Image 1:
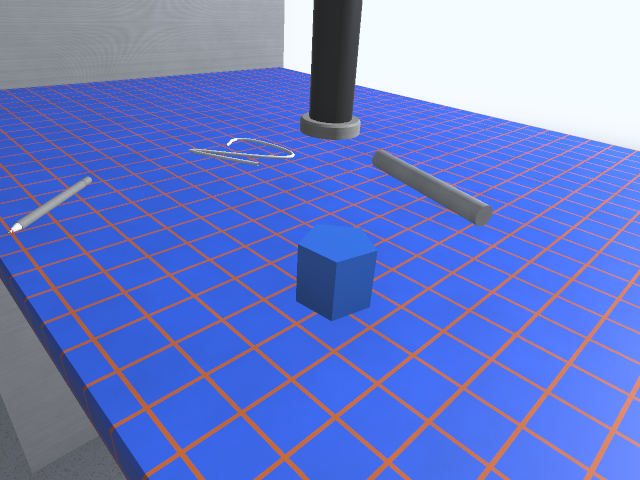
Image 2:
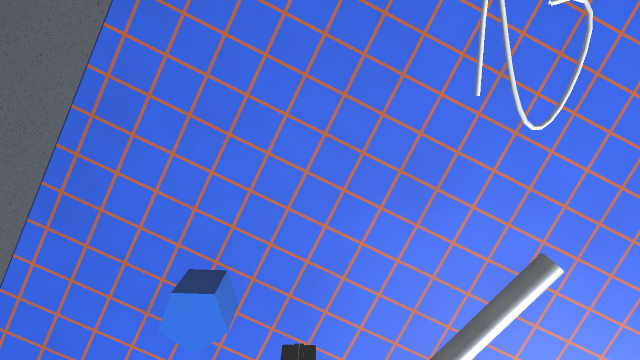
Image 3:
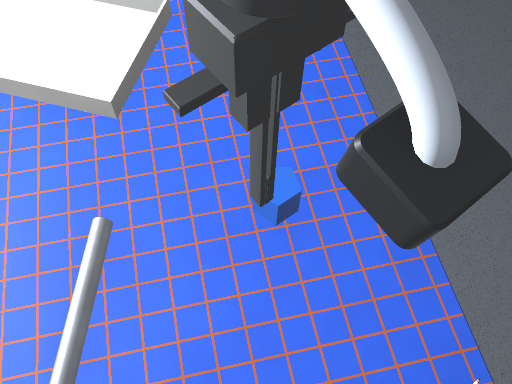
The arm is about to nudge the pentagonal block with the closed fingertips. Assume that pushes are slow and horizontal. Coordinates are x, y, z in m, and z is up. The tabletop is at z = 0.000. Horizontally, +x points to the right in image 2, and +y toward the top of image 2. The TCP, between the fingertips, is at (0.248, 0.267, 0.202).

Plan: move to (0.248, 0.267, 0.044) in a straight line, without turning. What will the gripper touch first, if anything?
Nothing
